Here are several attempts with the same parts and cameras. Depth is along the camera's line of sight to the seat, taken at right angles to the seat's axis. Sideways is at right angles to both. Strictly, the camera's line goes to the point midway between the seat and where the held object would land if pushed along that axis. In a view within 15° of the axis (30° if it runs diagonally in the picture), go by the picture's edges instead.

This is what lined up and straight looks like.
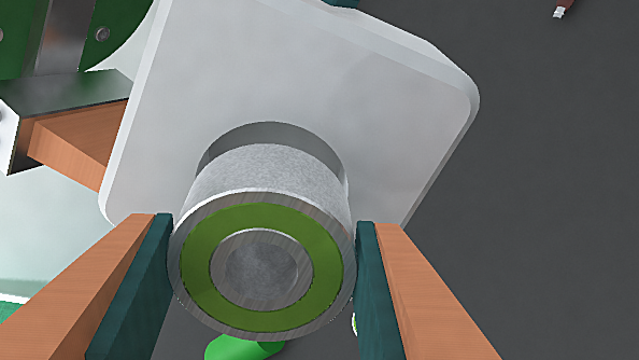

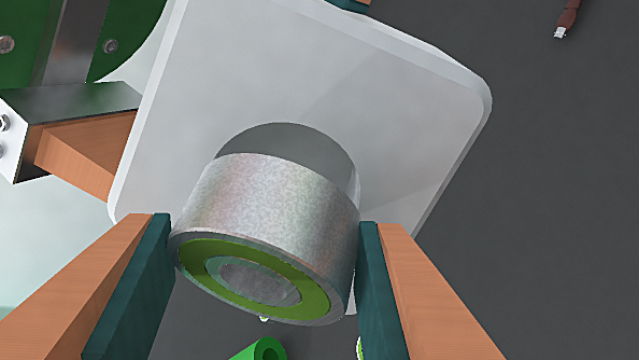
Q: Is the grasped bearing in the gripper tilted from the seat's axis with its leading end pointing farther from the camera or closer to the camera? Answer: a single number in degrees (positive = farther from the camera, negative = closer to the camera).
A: -28
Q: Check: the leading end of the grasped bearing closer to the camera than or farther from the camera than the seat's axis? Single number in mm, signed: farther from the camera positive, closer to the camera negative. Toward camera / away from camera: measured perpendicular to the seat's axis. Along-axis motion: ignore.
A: -2.0
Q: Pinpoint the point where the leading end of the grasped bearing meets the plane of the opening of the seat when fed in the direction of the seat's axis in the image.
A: [281, 183]

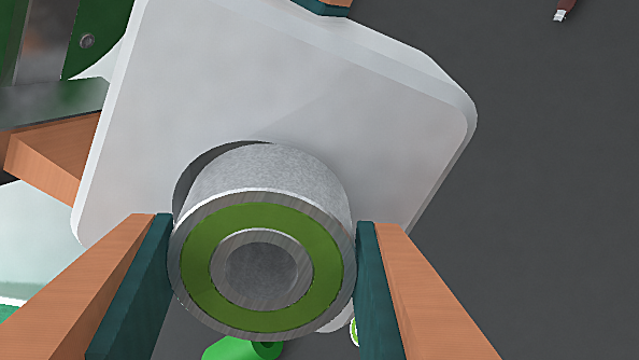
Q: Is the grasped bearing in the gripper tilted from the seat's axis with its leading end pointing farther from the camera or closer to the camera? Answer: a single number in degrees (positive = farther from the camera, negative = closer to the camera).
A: 0
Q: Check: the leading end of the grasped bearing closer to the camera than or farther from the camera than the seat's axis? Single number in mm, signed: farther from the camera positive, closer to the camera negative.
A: -1.0
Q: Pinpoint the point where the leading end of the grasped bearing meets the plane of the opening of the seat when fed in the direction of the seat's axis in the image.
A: [268, 211]

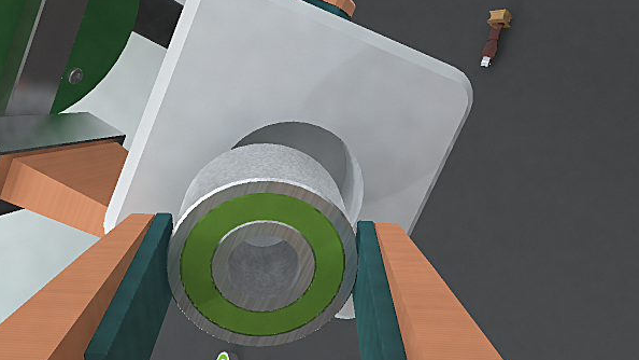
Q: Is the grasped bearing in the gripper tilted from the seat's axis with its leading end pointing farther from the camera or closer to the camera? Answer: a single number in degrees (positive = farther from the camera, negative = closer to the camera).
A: -3
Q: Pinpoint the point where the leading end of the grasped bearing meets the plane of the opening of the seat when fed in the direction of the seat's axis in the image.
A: [261, 201]

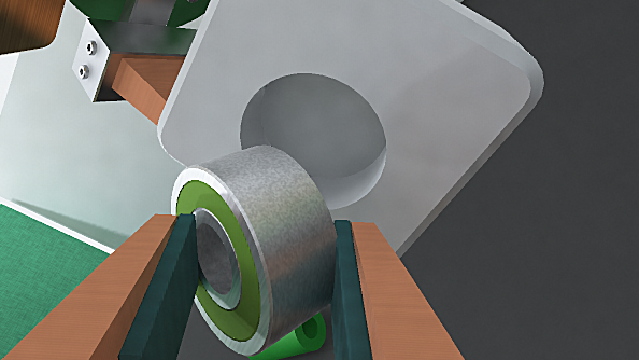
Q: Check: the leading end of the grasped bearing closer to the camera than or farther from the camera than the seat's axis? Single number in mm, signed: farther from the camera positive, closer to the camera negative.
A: 7.3
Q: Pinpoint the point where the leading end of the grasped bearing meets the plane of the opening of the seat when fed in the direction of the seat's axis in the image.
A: [300, 180]

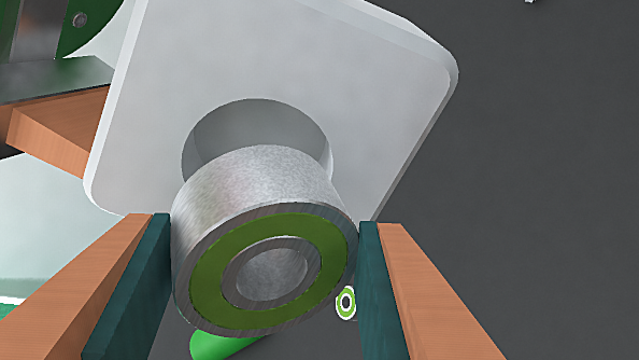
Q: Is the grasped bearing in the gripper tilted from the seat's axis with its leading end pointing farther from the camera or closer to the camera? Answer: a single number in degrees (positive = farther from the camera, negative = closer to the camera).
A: -5
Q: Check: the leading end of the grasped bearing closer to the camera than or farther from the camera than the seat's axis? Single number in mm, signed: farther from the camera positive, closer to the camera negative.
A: 2.1
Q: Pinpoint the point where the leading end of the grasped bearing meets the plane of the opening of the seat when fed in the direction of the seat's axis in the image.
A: [257, 178]

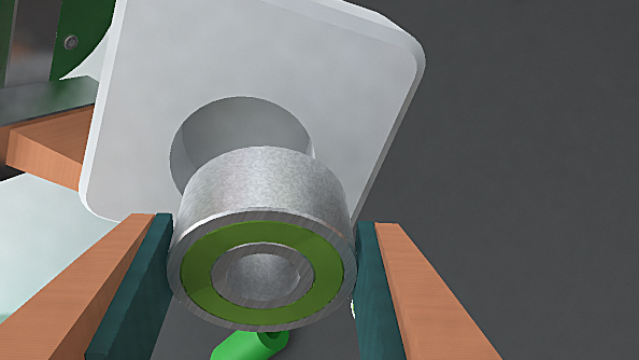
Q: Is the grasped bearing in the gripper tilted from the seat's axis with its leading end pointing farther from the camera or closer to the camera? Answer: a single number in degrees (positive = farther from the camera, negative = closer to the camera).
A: -11
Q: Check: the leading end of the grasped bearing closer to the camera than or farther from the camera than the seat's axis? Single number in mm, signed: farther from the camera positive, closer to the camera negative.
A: 0.8
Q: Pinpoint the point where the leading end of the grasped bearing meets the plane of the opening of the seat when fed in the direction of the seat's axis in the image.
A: [265, 168]

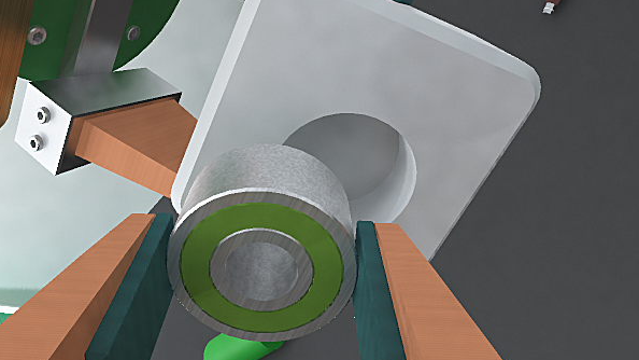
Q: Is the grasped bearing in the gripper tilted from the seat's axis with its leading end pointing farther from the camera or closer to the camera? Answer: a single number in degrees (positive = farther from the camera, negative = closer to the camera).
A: 0
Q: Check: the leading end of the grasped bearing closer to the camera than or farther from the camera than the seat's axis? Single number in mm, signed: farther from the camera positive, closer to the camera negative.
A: -1.5
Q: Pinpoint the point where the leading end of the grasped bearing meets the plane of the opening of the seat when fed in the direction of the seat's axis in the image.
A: [269, 180]
